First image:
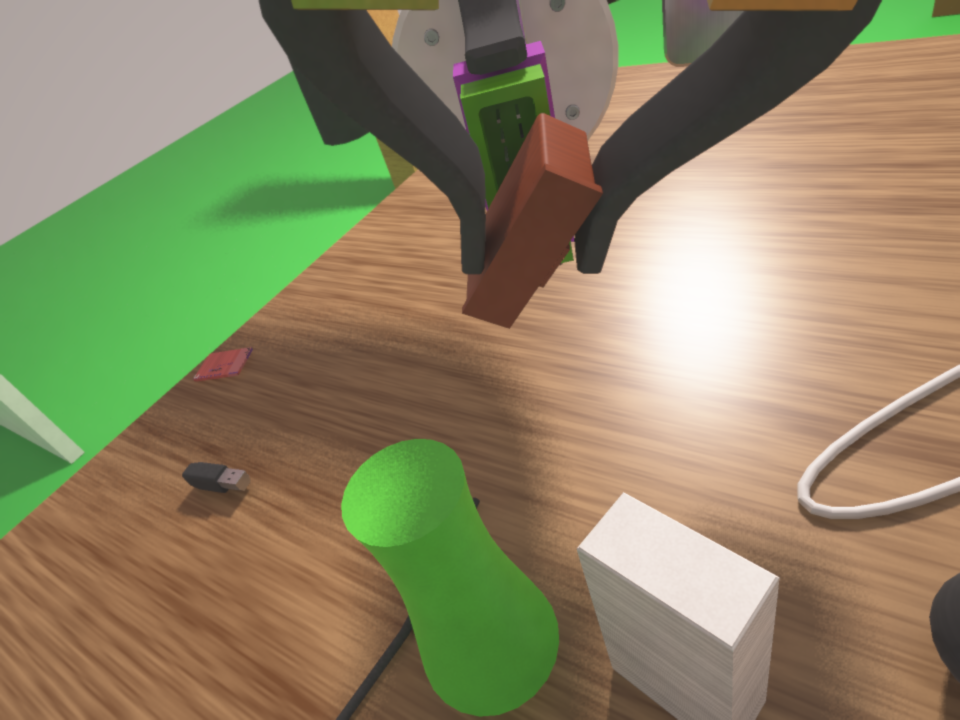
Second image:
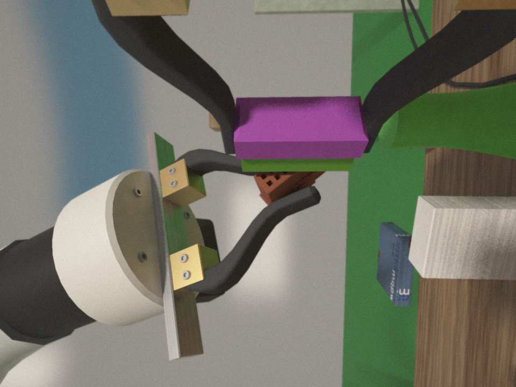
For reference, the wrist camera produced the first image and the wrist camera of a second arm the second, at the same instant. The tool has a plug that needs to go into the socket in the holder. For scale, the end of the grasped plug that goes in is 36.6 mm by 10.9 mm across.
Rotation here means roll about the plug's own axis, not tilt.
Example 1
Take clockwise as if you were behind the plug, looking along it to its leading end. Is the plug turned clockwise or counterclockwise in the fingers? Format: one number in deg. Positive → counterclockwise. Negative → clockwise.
-23.0
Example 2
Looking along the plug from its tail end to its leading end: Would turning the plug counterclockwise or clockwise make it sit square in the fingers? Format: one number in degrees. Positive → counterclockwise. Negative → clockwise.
23.0
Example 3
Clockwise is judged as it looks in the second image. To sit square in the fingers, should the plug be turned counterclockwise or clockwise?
Clockwise
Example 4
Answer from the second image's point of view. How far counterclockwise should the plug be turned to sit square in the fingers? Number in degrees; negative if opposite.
-23.0
